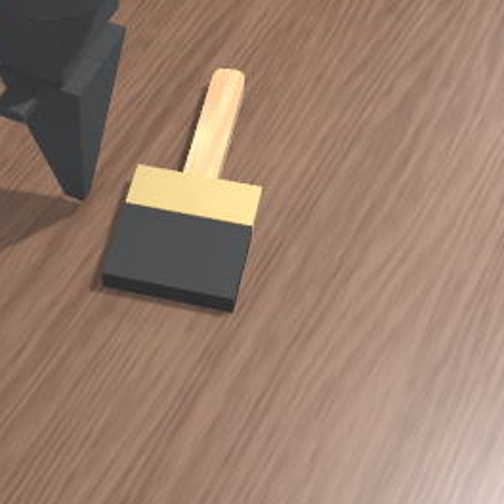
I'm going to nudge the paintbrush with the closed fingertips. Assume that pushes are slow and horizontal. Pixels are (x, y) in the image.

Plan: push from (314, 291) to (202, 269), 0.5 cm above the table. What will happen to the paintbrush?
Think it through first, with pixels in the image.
In the image, it goes mostly left.
The center of mass is at (194, 201).
The push's line passes below the center of mass.
Pushing left, below the center of mass, turns it clockwise.
Answer: It slides, and turns clockwise by about 15° (seen from above).
